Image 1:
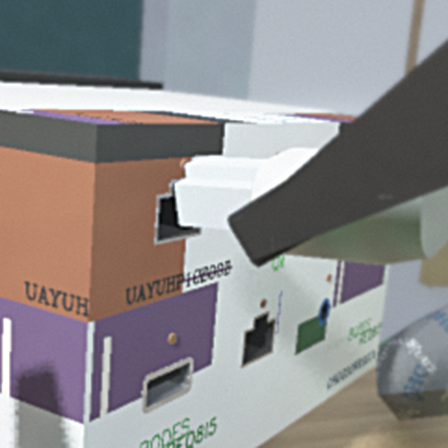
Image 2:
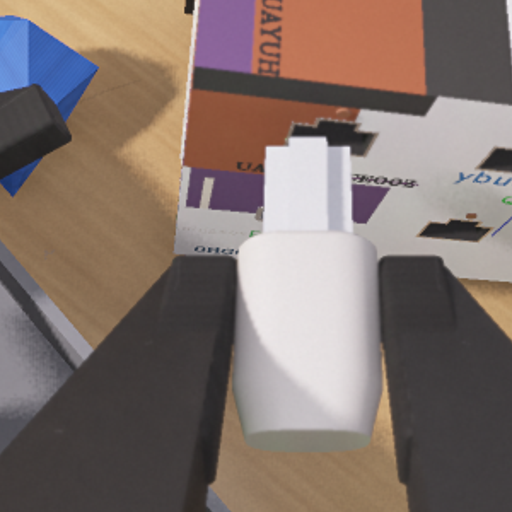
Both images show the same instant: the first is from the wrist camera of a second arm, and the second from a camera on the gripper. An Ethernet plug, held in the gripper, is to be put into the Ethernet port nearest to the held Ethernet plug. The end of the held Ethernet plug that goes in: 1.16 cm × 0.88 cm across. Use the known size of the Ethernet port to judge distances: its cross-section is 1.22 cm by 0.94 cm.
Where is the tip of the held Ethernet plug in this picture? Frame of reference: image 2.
(308, 158)

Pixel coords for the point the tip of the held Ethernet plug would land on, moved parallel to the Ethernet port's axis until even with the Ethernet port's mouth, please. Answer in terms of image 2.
(308, 121)

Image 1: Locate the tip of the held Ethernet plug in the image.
(197, 194)

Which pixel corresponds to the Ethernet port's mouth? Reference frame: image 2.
(330, 140)

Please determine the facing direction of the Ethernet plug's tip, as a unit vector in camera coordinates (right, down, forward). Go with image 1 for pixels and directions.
[-0.87, -0.10, 0.48]

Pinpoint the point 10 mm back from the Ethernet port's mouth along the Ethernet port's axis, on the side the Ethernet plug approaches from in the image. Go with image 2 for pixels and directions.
(329, 200)

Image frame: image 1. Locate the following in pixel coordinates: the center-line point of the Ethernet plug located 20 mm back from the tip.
(309, 201)

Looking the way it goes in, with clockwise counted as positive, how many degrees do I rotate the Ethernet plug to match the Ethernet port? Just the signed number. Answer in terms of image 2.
+11.3

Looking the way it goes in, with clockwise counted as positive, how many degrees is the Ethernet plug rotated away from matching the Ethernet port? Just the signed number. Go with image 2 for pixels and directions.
-11.3

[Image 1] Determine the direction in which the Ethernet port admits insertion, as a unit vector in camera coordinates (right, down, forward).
[-0.87, -0.19, 0.46]

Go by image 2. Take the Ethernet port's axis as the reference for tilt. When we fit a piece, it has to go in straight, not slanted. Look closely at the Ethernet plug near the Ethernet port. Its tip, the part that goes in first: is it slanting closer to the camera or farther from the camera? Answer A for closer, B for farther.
B

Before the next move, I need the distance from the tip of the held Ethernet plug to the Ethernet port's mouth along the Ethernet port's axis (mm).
6.1

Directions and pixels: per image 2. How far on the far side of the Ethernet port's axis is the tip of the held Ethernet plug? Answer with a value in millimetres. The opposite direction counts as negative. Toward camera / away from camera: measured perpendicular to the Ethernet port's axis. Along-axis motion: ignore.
-5.8

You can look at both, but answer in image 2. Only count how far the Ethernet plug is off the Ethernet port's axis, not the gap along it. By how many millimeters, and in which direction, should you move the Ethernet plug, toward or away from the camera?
5.8 mm away from the camera

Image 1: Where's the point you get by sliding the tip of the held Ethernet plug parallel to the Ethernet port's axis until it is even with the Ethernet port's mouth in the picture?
(166, 188)

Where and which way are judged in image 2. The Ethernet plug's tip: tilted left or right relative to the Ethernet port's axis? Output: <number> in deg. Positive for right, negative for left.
-1.1

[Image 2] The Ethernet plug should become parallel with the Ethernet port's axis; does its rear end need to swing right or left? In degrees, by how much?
1.1° left

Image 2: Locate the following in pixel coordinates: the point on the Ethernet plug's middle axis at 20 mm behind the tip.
(307, 287)

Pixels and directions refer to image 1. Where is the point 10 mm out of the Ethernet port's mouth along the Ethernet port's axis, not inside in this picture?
(230, 226)

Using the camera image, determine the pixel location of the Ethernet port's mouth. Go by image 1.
(180, 216)
